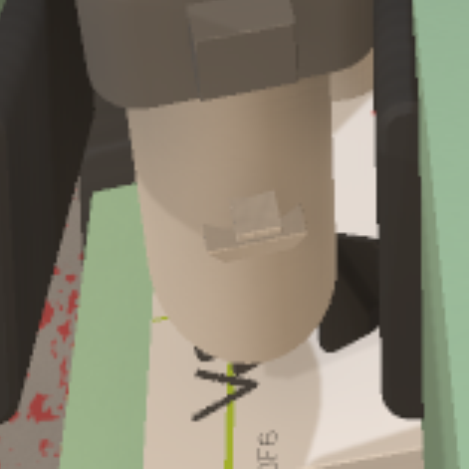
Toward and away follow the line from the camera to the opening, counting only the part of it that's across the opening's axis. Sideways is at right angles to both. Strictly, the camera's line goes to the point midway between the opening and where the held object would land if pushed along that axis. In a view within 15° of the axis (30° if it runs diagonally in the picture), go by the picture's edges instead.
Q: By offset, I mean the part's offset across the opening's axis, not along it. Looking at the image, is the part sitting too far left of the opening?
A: Yes
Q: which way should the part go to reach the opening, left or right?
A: right
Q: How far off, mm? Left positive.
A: 8.8 mm
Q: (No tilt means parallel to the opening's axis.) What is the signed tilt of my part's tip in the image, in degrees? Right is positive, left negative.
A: -16.0°
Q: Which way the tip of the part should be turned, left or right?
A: It should be turned to the right.
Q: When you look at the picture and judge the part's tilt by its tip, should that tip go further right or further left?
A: The tip should go further right.
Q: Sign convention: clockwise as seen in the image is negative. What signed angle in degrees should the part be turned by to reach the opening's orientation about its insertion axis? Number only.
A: -12.1
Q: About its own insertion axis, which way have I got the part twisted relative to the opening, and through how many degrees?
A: Counterclockwise, through 12.1 degrees.
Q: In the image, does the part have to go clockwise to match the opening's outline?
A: Yes.
